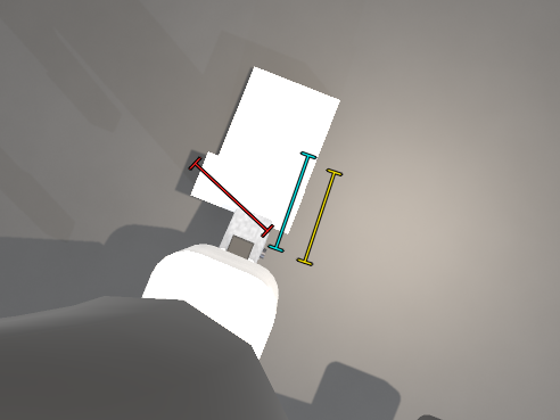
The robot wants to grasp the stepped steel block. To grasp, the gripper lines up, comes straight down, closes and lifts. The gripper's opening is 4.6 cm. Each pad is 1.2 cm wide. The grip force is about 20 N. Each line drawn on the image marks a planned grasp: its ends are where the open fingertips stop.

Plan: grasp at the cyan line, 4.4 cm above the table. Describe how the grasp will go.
It's held firmly, and lifts cleanly.
